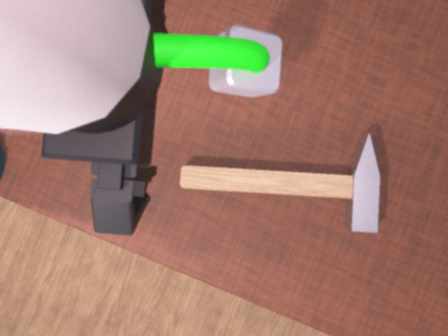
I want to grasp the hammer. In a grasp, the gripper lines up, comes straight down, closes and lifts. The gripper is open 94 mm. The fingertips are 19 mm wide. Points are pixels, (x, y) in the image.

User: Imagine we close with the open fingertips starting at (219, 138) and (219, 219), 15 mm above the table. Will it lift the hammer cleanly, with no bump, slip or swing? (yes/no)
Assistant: no
